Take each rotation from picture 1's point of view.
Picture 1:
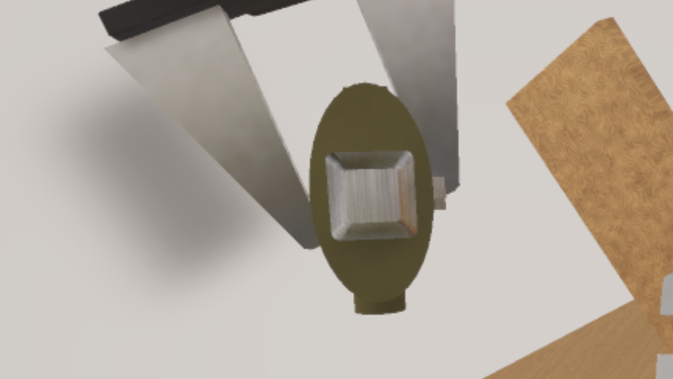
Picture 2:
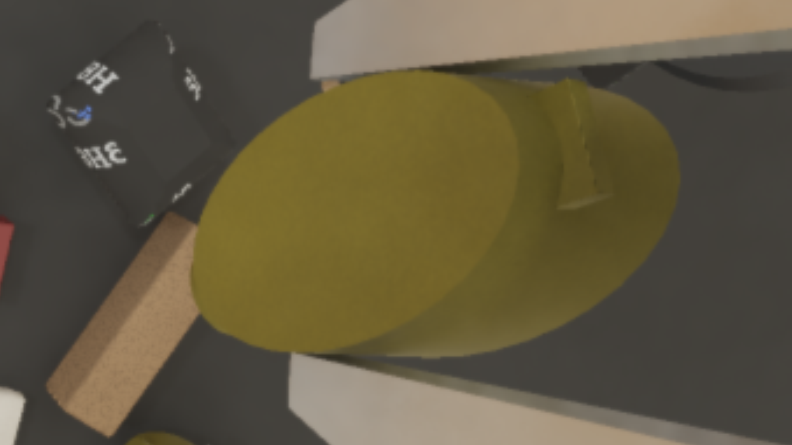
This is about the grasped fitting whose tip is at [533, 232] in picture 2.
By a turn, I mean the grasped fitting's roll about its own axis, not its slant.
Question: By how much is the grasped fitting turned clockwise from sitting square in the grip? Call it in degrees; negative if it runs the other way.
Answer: 20
